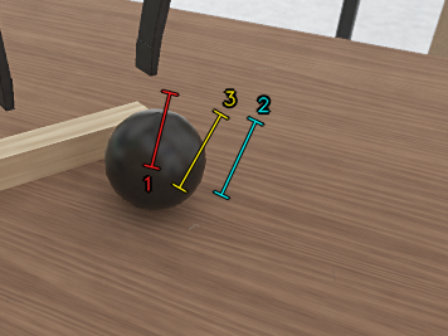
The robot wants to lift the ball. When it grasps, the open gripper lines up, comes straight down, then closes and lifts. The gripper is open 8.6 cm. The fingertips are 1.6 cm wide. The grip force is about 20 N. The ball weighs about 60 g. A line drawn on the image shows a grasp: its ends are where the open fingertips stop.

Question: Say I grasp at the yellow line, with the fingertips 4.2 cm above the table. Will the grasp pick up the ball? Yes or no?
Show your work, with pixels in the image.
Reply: Open fingertips: (179, 187) and (220, 114)
Way in: clear.
The fingers overlap it by 0.9 cm from their tips.
They meet a corner or a slope.
That's too steep for friction to hold.
Answer: No
